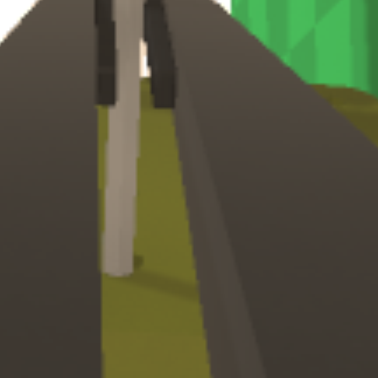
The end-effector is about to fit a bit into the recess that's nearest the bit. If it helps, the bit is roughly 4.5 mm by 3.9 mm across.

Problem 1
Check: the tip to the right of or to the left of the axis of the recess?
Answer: Left

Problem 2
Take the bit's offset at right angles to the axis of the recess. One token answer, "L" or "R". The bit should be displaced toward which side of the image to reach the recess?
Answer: R

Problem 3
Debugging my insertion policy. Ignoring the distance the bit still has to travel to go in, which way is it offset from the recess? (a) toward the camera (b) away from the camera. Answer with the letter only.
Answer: a

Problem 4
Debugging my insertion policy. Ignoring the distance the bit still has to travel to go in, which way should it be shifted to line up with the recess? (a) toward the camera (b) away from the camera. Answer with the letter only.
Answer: b

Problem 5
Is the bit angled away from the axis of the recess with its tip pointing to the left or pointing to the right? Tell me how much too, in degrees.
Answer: 0°

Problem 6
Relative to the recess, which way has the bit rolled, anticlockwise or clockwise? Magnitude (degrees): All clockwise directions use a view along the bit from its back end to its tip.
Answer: Hard to tell from this view: somewhere between 22° clockwise and 27° anticlockwise. A closer look or another angle would help.
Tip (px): [117, 269]
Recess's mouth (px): [127, 260]
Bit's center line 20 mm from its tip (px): [123, 130]
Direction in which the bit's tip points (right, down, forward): [-0.02, 0.97, 0.22]
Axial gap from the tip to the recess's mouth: 0.2 mm
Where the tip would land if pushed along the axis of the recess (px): [117, 270]
